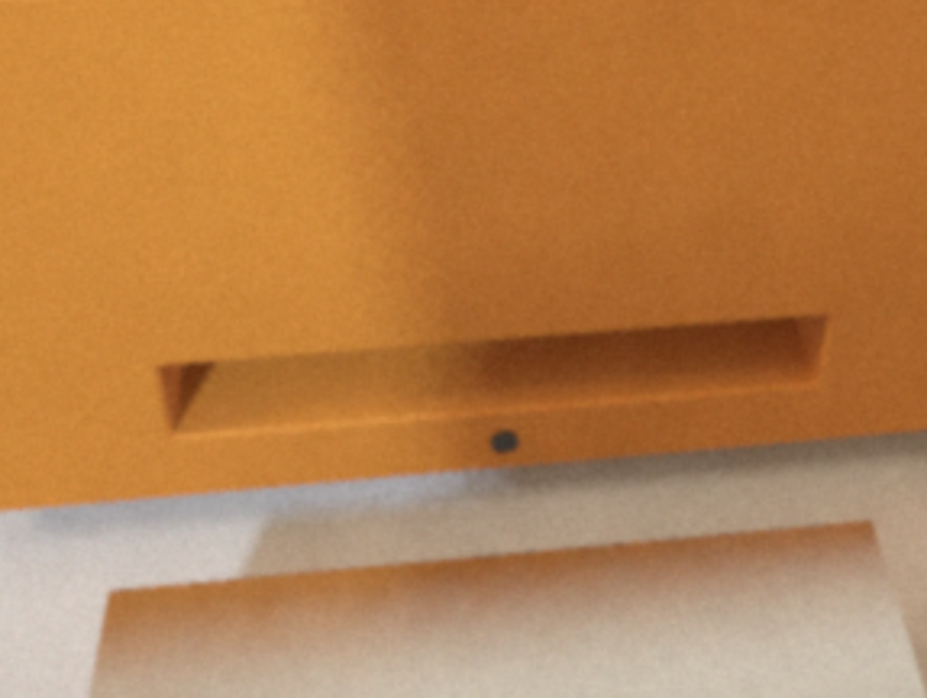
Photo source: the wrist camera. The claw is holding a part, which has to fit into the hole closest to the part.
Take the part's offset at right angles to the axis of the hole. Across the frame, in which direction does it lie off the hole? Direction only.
left
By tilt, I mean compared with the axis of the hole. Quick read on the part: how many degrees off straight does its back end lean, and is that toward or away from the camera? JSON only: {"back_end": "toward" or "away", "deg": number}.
{"back_end": "toward", "deg": 2}
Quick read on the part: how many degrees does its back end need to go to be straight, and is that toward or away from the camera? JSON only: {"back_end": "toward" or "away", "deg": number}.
{"back_end": "away", "deg": 2}
